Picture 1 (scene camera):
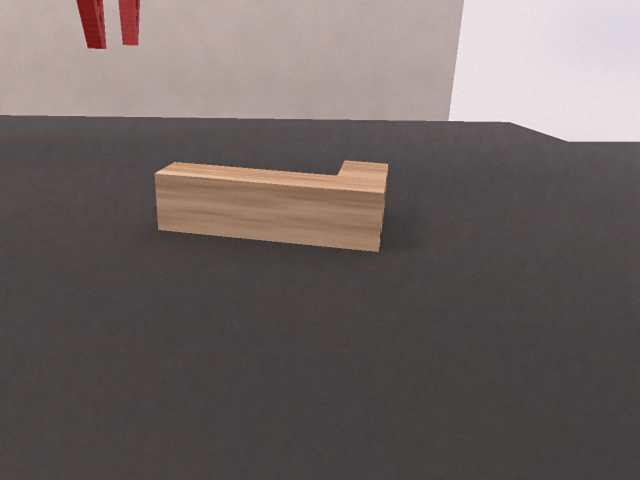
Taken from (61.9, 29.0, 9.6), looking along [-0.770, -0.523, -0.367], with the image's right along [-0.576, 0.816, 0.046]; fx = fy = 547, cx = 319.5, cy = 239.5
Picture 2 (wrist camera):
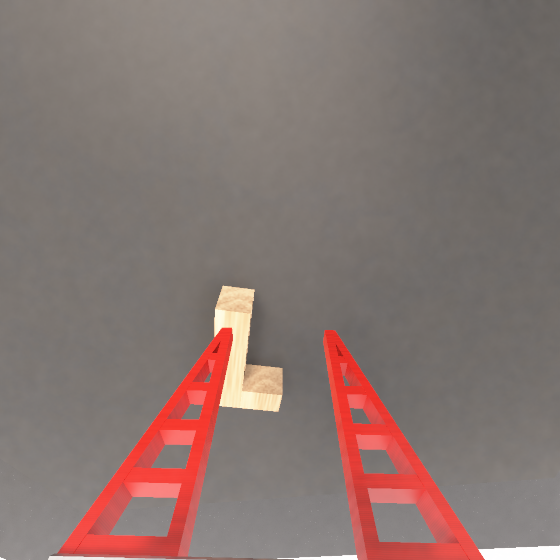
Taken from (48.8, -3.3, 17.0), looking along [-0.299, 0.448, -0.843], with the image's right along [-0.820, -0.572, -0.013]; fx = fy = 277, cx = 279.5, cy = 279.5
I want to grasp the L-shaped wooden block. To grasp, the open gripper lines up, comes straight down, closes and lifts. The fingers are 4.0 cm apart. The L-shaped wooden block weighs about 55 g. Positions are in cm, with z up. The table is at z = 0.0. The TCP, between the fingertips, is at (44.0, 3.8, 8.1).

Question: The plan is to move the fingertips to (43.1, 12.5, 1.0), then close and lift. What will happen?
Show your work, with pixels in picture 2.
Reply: Open fingertips: (203, 340) and (253, 342)
Their height above the table: 1.0 cm
Way in: clear.
The fingers overlap it by 1.8 cm from their tips.
Width at the pads: 2.3 cm
Once gripped, the pads press on it head-on.
Weight: about 55 g
Center of mass: (239, 360), 1.8 cm horizontally from the middle of where it's gripped
The pads can hold that.
Answer: It's held firmly, and lifts cleanly.
